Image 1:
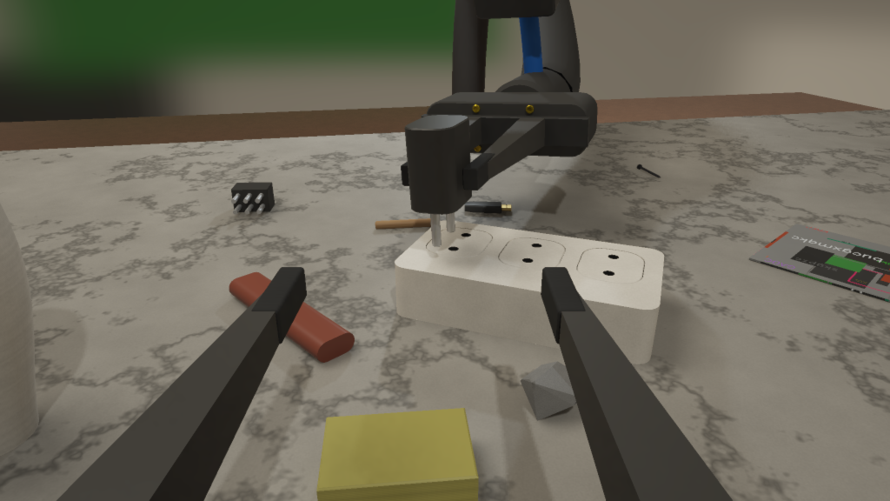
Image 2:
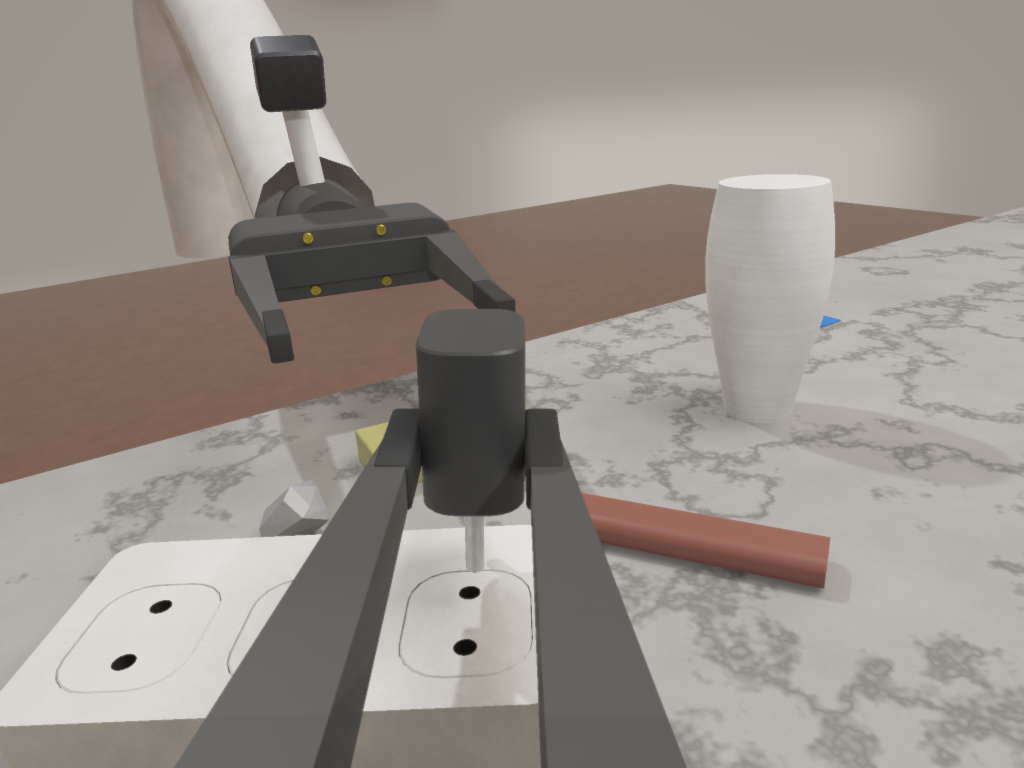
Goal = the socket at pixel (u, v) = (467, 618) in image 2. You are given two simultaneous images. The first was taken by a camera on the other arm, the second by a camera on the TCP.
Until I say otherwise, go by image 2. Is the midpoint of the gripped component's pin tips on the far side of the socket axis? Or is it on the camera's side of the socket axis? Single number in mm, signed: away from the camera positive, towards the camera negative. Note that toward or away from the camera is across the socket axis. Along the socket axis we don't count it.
16.7
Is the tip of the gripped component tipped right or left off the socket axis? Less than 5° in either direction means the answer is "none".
none
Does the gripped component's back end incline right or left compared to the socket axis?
Right
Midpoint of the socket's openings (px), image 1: (459, 241)
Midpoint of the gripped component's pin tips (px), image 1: (444, 238)
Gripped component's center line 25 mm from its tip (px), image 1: (441, 188)
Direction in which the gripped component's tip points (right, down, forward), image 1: [0.05, 0.92, 0.39]
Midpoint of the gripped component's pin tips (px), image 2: (477, 545)
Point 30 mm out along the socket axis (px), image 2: (456, 506)
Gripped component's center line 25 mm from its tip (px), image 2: (475, 455)
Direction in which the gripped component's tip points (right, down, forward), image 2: [0.00, 0.93, 0.37]
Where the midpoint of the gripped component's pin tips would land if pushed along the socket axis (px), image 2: (479, 573)
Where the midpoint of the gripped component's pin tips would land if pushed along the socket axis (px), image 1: (444, 253)
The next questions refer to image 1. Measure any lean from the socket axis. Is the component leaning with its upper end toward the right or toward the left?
Its upper end is leaning toward the left.
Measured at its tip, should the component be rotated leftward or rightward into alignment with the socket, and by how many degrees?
Leftward, 3°
